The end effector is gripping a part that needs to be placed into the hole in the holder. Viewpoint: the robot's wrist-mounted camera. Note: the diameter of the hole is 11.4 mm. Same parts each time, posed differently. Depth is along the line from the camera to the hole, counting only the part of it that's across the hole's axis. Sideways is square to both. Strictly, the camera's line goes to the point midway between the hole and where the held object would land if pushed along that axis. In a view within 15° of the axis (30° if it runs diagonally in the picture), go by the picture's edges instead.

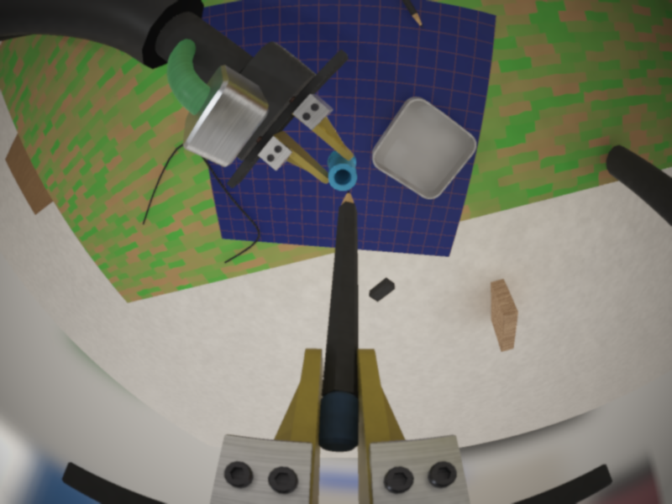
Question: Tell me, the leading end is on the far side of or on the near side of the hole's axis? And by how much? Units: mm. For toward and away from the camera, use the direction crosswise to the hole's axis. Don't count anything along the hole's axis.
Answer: 0 mm

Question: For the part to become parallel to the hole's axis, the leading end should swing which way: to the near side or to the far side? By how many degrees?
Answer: 3° to the far side

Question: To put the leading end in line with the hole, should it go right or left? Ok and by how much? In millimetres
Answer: 3 mm left

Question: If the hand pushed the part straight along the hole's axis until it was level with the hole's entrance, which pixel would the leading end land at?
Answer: [347, 176]

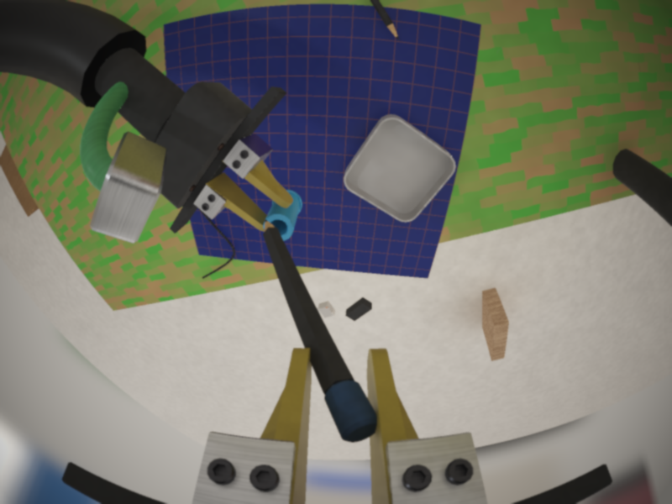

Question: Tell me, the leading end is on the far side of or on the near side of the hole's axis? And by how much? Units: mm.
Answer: 5 mm to the near side

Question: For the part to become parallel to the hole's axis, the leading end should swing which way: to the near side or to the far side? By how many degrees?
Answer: 14° to the near side

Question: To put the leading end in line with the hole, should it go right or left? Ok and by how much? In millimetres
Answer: 9 mm right

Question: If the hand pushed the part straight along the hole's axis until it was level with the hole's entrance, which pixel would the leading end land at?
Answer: [267, 216]

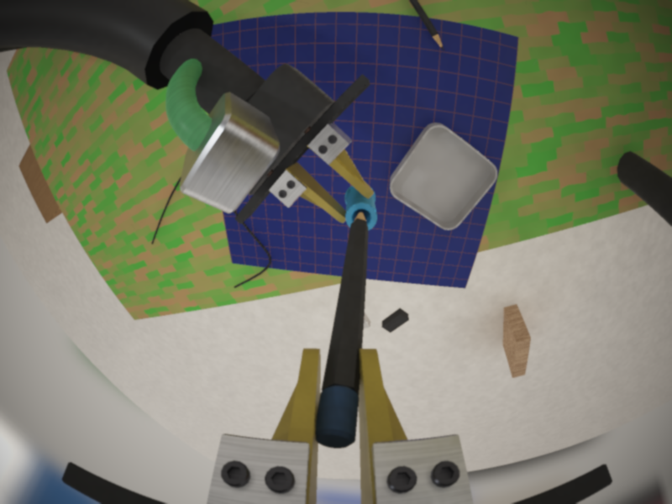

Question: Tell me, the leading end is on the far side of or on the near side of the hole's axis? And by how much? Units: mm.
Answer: 4 mm to the near side

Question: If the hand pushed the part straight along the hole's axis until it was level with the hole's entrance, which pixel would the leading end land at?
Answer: [361, 211]
